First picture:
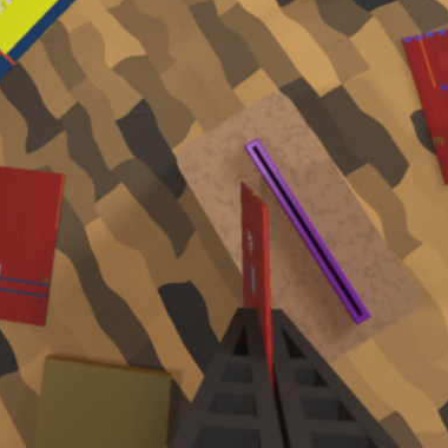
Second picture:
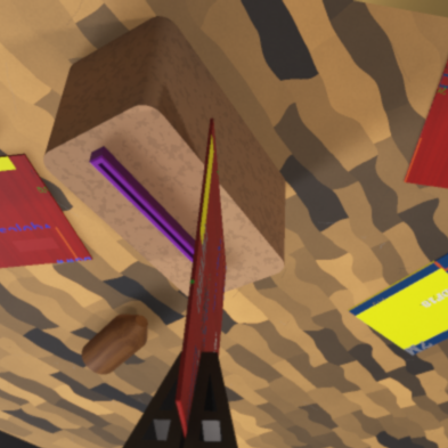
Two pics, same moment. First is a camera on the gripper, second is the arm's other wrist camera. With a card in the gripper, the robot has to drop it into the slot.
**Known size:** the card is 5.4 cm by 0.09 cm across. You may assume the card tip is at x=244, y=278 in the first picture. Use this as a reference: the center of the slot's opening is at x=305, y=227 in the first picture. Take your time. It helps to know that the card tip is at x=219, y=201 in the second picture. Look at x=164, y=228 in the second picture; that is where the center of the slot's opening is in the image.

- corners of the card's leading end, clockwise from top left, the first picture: x=240, y=186, x=243, y=186, x=248, y=375, x=245, y=374
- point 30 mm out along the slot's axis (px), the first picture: x=322, y=237
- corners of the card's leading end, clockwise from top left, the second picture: x=210, y=122, x=214, y=122, x=226, y=264, x=223, y=263
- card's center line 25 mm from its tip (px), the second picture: x=213, y=264
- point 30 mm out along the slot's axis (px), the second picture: x=153, y=304
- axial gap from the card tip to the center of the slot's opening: 2.3 mm
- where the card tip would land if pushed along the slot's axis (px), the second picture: x=219, y=196
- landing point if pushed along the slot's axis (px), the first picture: x=243, y=277
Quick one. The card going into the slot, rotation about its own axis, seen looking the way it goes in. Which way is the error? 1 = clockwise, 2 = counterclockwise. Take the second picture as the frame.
1
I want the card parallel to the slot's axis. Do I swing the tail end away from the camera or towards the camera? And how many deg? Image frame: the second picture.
2 degrees away
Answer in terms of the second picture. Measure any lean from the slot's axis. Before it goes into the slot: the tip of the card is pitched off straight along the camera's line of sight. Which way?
Away from the lens
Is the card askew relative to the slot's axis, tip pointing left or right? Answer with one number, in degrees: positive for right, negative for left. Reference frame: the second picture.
1
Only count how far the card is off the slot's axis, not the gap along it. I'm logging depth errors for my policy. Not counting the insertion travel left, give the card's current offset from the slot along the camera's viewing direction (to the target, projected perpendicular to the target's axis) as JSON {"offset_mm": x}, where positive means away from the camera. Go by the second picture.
{"offset_mm": -17.3}
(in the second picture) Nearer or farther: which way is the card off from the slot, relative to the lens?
Nearer
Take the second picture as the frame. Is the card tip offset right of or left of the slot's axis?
right
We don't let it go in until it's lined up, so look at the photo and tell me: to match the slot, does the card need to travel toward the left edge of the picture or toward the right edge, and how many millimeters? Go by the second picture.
Toward the left edge, 15.1 mm
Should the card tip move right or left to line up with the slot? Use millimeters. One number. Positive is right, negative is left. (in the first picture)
18.3
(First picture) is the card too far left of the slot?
yes
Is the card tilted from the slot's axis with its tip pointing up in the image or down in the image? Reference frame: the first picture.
up
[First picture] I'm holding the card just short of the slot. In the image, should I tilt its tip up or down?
Down
